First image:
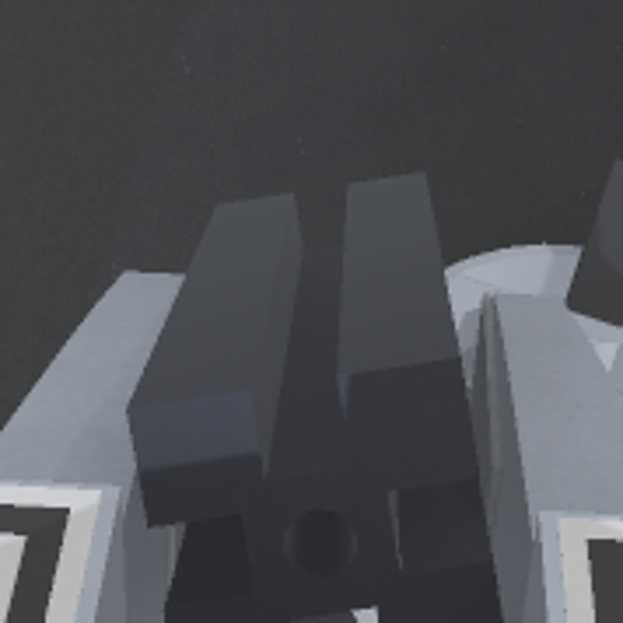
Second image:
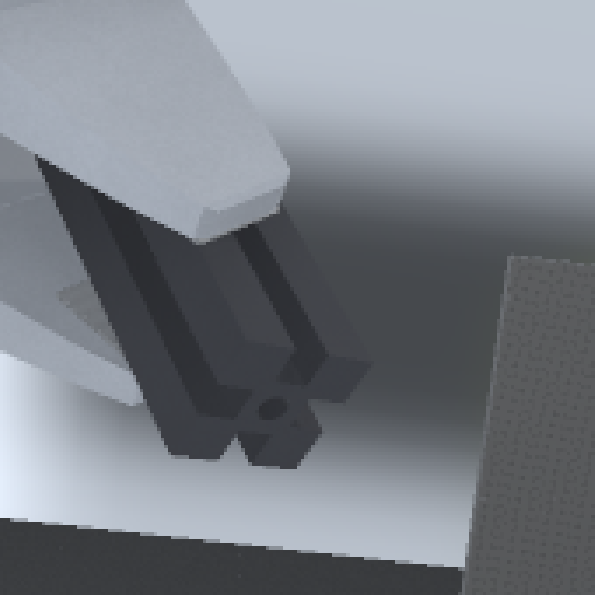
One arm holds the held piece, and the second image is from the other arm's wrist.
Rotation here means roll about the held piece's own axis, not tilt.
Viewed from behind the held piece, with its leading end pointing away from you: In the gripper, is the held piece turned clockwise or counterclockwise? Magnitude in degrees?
Counterclockwise, 13 degrees
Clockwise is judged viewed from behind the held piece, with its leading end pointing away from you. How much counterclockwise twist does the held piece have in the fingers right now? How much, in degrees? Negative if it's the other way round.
13
